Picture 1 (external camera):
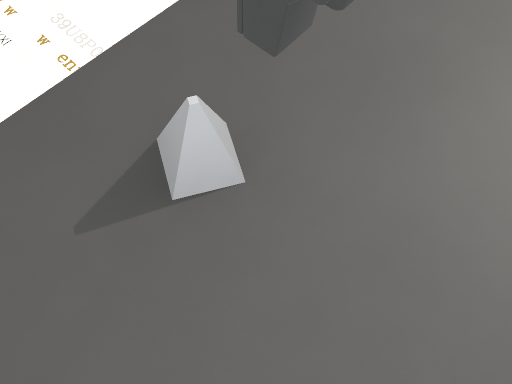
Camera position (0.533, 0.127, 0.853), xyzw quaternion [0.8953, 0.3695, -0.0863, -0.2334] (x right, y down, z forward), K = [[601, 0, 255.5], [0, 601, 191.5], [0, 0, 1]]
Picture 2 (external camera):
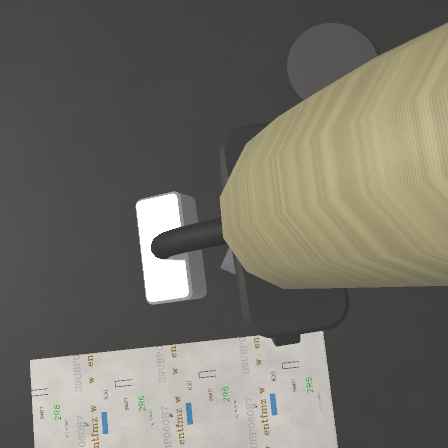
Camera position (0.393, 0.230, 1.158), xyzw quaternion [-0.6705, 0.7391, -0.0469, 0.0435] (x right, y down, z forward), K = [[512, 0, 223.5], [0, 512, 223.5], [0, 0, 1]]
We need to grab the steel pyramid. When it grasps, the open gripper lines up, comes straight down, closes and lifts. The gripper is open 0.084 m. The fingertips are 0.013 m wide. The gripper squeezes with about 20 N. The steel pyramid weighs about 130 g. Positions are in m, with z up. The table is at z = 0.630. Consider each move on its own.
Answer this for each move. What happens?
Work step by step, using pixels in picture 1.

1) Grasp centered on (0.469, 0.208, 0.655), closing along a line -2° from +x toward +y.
Open fingertips: (202, 136) and (360, 285)
Their height above the table: 0.025 m
Way in: a finger hits the steel pyramid at (199, 103).
Answer: A finger hits the steel pyramid on the way in.

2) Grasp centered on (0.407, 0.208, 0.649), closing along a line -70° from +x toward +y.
Open fingertips: (113, 199) and (212, 49)
Their height above the table: 0.019 m
Way in: clear.
The fingers overlap it by 0.010 m from their tips.
They meet a corner or a slope.
That's too steep for friction to hold.
Answer: It slips out as the fingers close.

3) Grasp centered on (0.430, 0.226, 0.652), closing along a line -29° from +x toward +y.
Open fingertips: (211, 46) and (267, 210)
Their height above the table: 0.022 m
Way in: clear.
Between the pads: nothing. They close 0.002 m to the side of it.
Answer: The fingers miss it, and close on air.

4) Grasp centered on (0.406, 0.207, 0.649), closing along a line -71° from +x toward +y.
Open fingertips: (109, 197) and (210, 47)
Their height above the table: 0.019 m
Way in: clear.
The fingers overlap it by 0.007 m from their tips.
They meet a corner or a slope.
That's too steep for friction to hold.
Answer: It slips out as the fingers close.

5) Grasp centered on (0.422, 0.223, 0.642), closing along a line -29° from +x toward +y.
Open fingertips: (195, 54) and (247, 212)
Their height above the table: 0.012 m
Way in: clear.
The fingers overlap it by 0.024 m from their tips.
Width at the pads: 0.023 m
Once gripped, the pads press on it about 20° from head-on.
Weight: about 130 g
Center of mass: (198, 145), 0.008 m horizontally from the middle of where it's gripped
The pads can hold that.
Answer: It's held firmly, and lifts cleanly.

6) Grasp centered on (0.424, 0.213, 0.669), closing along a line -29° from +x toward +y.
Open fingertips: (176, 24) and (231, 197)
Their height above the table: 0.039 m
Way in: clear.
The fingers overlap it by 0.003 m from their tips.
Width at the pads: 0.004 m
Once gripped, the pads press on it about 20° from head-on.
Weight: about 130 g
Center of mass: (198, 145), 0.000 m horizontally from the middle of where it's gripped
The pads can hold that.
Answer: It's held firmly, and lifts cleanly.

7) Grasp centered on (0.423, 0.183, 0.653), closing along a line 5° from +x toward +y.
Open fingertips: (71, 115) and (228, 236)
Their height above the table: 0.023 m
Way in: clear.
Between the pads: nothing. They close 0.010 m to the side of it.
Answer: The fingers miss it, and close on air.
